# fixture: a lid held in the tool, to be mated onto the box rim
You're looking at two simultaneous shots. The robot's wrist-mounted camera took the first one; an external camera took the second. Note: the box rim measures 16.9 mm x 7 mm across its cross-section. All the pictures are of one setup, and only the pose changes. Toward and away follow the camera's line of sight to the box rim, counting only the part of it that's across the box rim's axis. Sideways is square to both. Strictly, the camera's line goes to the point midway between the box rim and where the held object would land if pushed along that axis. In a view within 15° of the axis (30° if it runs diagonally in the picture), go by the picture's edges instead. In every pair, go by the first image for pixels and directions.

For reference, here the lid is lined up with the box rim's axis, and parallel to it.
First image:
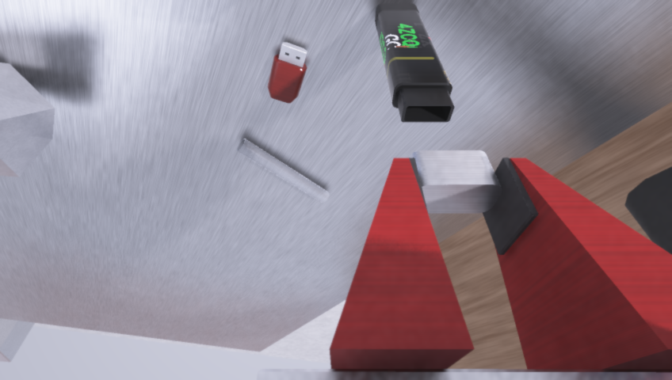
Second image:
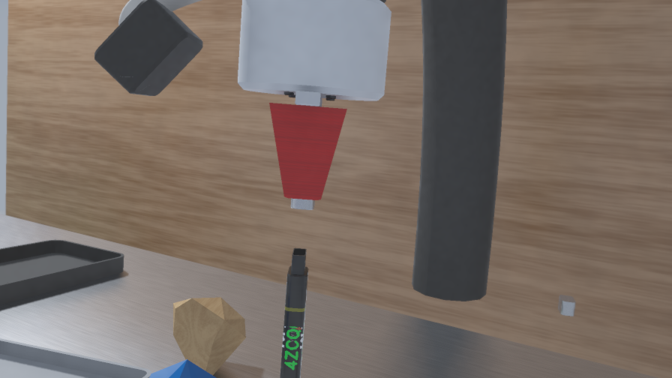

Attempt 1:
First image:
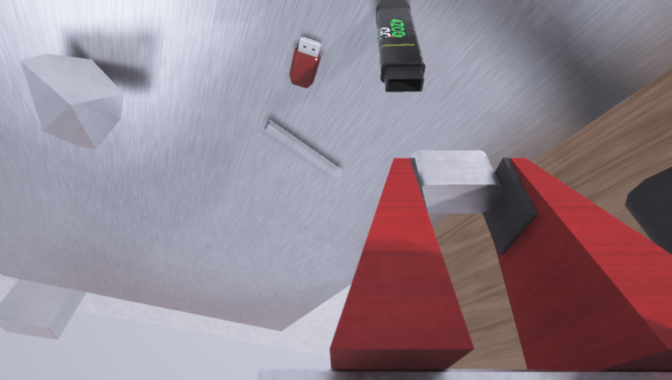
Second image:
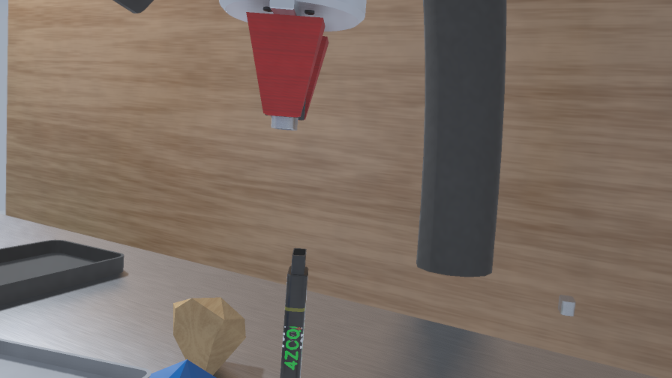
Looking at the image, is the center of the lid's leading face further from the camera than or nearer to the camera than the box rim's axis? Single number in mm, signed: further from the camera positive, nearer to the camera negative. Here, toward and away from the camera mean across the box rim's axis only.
-10.9
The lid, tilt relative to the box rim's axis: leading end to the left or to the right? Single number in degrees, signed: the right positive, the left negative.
-3.1
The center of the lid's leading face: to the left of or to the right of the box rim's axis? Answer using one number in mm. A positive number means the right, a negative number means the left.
7.8

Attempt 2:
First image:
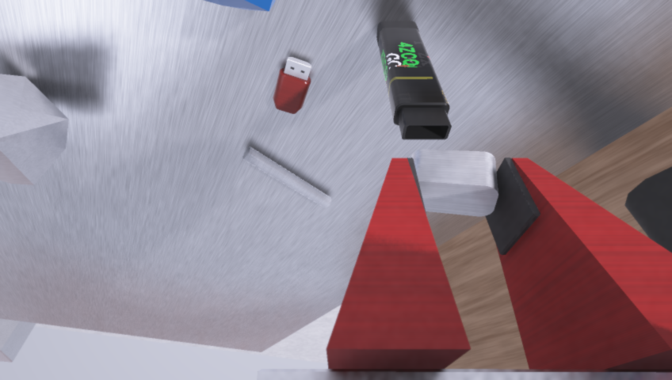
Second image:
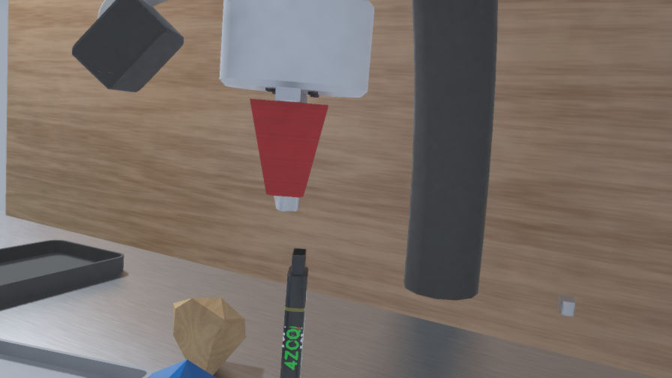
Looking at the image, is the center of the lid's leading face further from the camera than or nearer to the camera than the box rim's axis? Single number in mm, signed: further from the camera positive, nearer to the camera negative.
-7.8
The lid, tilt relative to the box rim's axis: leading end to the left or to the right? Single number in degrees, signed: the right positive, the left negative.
13.9
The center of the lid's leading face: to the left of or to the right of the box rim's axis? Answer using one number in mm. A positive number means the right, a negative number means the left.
4.0
